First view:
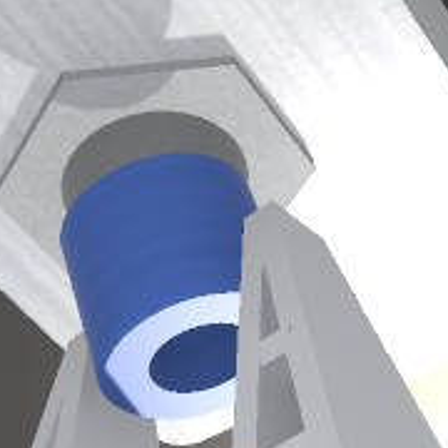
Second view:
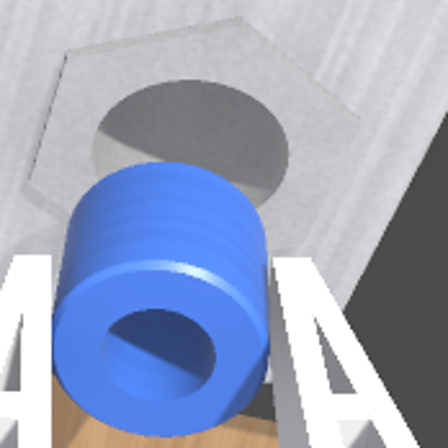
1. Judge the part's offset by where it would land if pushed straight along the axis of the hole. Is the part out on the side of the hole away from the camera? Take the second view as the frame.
Yes
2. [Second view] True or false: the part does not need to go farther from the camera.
True
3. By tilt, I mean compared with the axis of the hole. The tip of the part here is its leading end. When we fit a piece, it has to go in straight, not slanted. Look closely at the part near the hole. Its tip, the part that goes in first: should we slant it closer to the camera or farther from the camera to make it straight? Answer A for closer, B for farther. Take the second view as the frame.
A
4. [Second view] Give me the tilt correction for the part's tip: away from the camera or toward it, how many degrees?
Toward the camera, 10.5°
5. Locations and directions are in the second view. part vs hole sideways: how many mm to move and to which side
2 mm, right
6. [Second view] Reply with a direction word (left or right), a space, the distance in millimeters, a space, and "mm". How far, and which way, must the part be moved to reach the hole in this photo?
right 2 mm
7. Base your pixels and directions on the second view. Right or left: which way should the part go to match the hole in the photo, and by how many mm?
Right, 2 mm
